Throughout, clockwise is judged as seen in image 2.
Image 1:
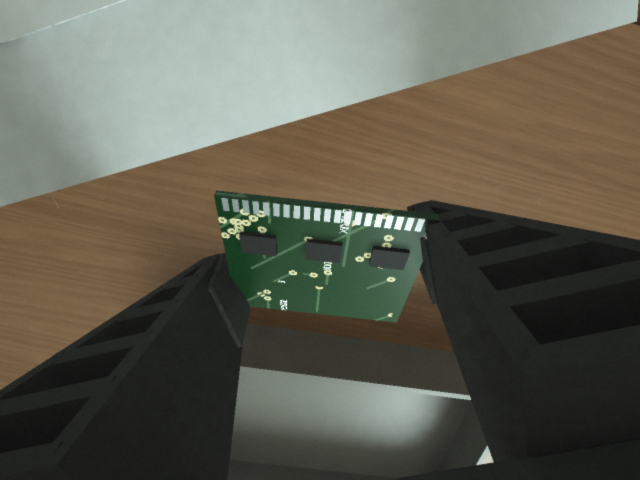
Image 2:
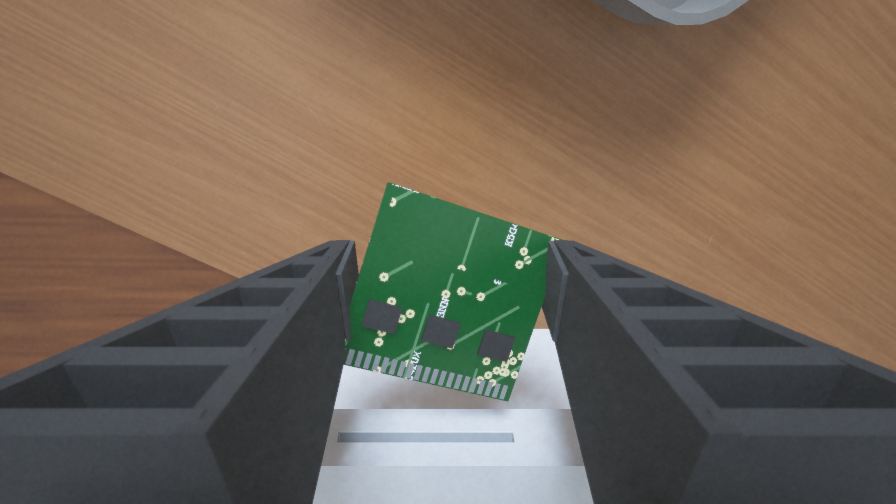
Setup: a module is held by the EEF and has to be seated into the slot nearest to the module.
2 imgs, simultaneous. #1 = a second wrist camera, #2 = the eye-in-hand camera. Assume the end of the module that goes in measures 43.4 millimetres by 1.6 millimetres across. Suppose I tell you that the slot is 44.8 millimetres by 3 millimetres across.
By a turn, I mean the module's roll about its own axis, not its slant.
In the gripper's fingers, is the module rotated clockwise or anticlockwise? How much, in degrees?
Anticlockwise, 12°

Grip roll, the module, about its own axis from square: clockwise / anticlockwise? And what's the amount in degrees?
Anticlockwise, 12°
